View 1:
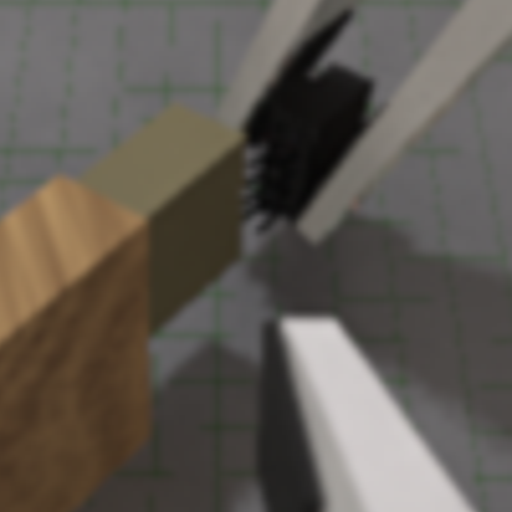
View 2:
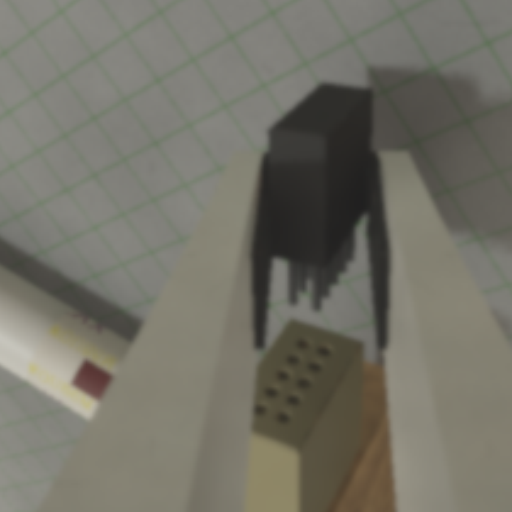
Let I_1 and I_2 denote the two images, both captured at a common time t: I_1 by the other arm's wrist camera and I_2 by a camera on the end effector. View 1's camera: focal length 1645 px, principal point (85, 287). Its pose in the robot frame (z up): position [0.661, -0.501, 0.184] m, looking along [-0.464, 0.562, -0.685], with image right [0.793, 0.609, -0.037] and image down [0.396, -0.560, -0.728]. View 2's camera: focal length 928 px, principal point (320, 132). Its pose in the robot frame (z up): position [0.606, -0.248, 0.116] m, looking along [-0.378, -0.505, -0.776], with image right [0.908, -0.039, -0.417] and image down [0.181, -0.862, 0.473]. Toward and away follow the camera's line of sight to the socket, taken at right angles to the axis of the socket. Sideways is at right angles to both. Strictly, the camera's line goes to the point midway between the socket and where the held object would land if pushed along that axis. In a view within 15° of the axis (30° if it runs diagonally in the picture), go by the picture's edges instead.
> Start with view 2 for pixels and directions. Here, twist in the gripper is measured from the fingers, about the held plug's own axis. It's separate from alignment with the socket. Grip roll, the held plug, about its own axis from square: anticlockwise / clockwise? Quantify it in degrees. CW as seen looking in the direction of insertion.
22° clockwise
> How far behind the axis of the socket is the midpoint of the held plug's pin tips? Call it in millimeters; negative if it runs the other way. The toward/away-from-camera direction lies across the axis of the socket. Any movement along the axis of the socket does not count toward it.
8.1
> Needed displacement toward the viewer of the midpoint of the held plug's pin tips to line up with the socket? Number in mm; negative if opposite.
8.1
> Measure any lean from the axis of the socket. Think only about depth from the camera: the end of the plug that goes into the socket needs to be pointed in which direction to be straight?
Away from the camera
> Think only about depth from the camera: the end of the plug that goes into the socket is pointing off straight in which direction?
Toward the camera
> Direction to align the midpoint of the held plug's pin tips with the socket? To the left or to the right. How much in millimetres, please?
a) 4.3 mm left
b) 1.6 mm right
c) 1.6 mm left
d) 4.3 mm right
a
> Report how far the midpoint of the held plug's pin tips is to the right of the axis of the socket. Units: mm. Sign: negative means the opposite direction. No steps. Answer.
4.3
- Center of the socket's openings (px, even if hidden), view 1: (210, 180)
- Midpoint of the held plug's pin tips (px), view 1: (256, 189)
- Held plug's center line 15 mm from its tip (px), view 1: (306, 149)
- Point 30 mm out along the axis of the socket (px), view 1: (327, 82)
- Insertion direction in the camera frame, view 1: [-0.65, 0.54, -0.54]
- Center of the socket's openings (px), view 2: (293, 378)
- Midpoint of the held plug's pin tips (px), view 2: (323, 280)
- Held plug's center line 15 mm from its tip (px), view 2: (323, 188)
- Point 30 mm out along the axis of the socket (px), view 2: (291, 210)
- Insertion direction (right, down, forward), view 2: [-0.01, 0.85, 0.52]
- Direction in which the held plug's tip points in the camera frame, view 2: [0.00, 0.92, 0.40]
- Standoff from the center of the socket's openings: 11.4 mm
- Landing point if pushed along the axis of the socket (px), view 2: (322, 338)
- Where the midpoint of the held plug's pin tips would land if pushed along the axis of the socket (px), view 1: (211, 228)
